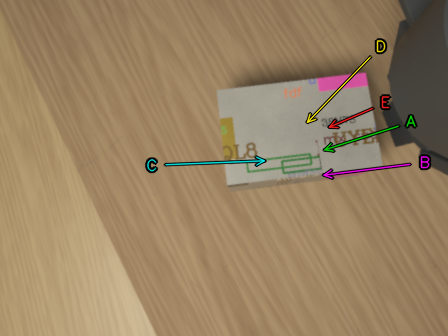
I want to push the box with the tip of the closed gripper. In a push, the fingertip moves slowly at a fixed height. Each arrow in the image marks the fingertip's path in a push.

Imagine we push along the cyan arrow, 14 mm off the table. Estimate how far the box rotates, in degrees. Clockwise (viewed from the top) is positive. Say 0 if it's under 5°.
-11
